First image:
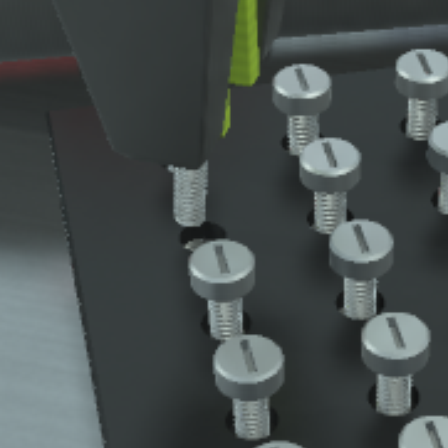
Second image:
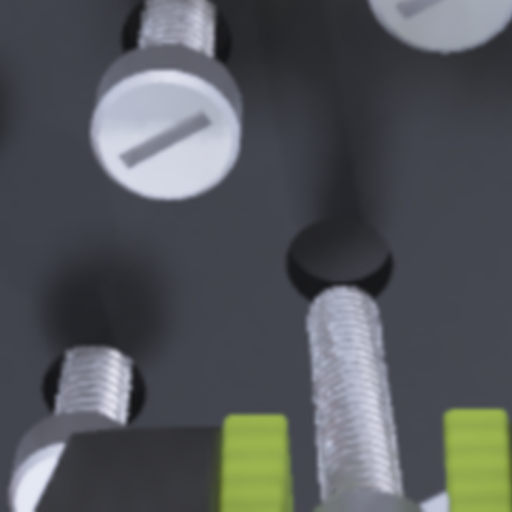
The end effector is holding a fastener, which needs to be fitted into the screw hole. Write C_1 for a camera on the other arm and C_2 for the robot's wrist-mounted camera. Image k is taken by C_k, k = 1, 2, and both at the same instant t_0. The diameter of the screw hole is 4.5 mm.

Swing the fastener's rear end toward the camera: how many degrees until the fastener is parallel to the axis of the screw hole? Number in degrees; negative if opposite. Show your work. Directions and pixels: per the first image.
If it were straight, the fastener would be seen about 51° from end-on
It's seen about 46° from end-on
Its rear end leans 51 - 46 = 5° toward the camera, so its tip points away from the camera
Final answer: -5
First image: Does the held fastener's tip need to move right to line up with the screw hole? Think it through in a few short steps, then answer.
Tip at (190, 217), screw hole at (203, 236)
Gap along the axis ≈ 2.3 mm
Pushed straight in, it lands at (191, 235)
Its miss has a component of 10.9 px left
Scale that way ≈ 10.53 px/mm
Offset = 10.9 / 10.53 = 1.0 mm
Final answer: yes
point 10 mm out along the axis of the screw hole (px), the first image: (195, 152)
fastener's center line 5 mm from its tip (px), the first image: (190, 177)
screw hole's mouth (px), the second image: (339, 263)
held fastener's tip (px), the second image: (343, 316)
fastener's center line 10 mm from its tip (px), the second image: (356, 448)
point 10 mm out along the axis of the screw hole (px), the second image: (338, 410)
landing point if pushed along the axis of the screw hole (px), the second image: (343, 285)
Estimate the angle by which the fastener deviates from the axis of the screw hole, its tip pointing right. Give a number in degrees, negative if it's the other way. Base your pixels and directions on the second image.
-3
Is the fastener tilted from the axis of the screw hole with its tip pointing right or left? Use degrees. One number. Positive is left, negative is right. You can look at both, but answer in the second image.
3
